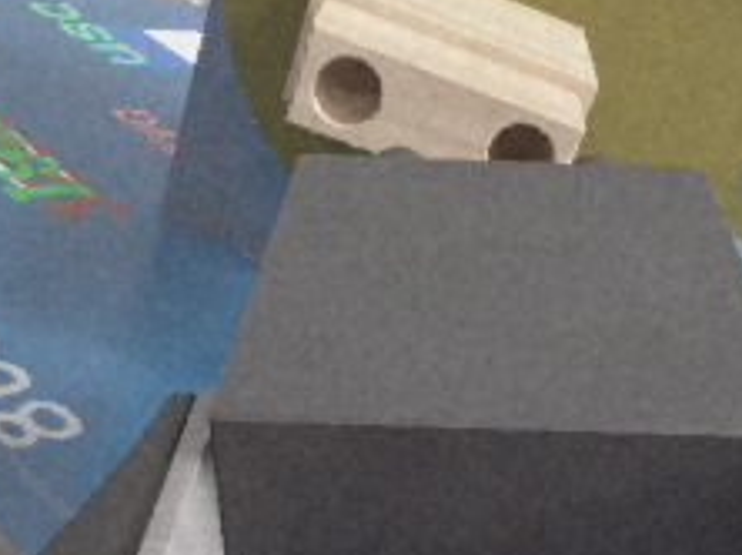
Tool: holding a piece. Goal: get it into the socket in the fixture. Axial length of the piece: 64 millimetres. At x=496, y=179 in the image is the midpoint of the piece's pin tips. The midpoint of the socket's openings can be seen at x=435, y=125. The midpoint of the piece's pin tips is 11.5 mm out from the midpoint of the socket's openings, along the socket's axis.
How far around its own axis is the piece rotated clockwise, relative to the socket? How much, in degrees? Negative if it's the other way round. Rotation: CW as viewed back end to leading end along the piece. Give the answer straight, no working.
-18
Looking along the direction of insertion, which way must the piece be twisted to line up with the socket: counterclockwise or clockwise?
clockwise
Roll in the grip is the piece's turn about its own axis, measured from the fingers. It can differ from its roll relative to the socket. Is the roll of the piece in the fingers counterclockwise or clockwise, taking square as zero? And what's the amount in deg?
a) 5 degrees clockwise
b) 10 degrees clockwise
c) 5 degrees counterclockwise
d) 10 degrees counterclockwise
a
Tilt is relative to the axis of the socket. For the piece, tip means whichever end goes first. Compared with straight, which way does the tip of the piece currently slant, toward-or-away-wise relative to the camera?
Toward the camera
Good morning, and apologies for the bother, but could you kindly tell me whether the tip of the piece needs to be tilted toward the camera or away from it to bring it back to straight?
Away
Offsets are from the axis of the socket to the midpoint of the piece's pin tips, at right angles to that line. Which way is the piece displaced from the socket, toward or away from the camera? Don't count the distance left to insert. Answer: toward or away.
away
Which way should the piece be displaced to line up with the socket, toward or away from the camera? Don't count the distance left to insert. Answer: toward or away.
toward
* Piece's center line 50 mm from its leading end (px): x=505, y=407
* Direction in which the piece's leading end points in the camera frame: [-0.01, -0.57, 0.82]
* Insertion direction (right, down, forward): [0.00, -0.54, 0.84]
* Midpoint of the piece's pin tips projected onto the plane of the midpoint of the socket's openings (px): x=496, y=148
